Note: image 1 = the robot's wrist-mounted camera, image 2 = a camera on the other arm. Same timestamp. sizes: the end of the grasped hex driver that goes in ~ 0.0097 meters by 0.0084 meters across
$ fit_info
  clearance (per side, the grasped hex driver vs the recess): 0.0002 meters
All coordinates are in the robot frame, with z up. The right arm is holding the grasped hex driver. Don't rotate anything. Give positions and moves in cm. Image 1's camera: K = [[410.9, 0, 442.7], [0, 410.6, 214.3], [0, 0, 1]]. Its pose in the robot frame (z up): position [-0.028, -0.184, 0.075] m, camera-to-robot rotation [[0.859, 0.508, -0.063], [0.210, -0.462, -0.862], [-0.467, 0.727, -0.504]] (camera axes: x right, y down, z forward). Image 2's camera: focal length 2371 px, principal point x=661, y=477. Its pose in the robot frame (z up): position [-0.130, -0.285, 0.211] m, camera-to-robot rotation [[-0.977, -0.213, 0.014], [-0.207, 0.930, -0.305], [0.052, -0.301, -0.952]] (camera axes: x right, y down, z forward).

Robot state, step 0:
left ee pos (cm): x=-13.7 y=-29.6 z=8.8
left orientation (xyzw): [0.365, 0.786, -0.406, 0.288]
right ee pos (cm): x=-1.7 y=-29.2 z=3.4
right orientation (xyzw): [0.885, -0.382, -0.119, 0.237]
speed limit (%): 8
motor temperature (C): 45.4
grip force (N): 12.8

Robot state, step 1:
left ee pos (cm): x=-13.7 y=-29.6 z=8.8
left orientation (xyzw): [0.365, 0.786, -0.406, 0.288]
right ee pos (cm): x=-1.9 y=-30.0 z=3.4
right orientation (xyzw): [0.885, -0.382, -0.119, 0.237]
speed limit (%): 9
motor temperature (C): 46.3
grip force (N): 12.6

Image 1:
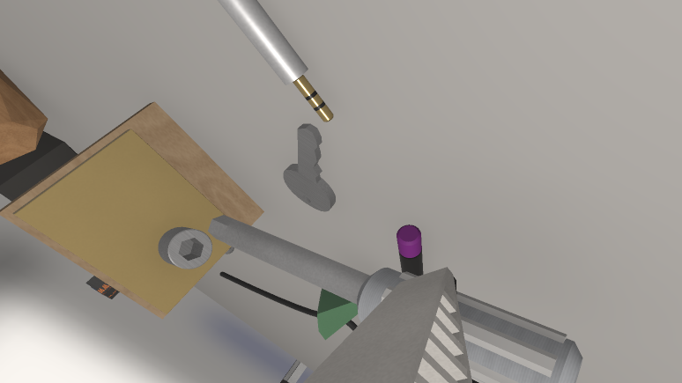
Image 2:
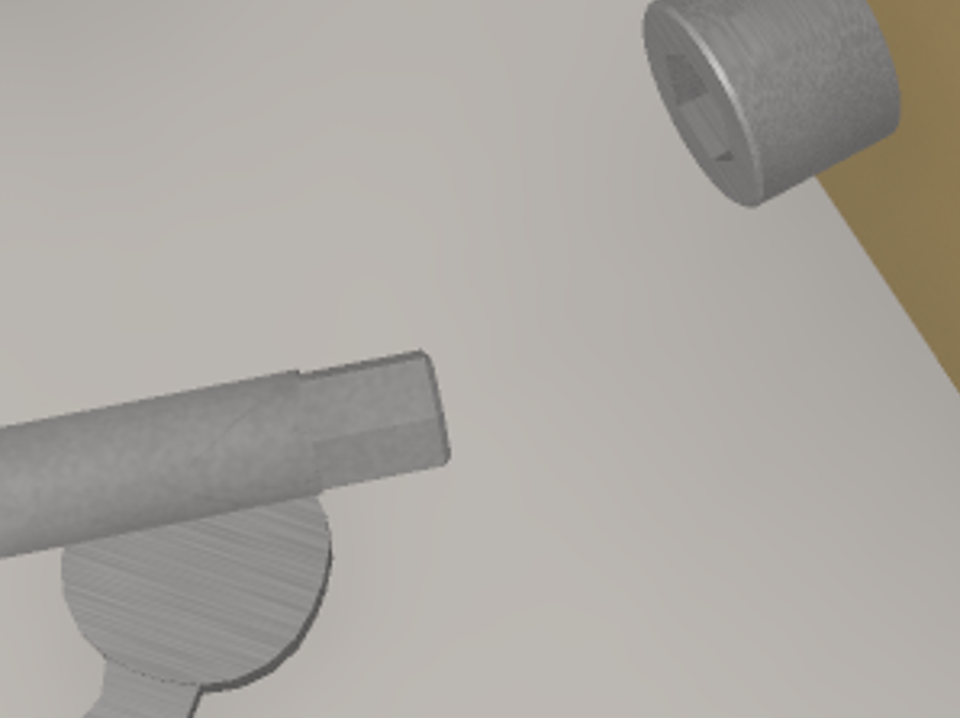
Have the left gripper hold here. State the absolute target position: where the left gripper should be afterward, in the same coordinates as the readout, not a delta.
x=-13.7 y=-29.6 z=8.8

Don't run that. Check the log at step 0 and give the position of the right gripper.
x=-1.7 y=-29.2 z=3.4

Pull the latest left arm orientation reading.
[0.365, 0.786, -0.406, 0.288]

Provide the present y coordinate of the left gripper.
-29.6

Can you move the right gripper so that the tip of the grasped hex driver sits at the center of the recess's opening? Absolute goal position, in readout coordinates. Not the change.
x=-3.3 y=-32.5 z=4.3
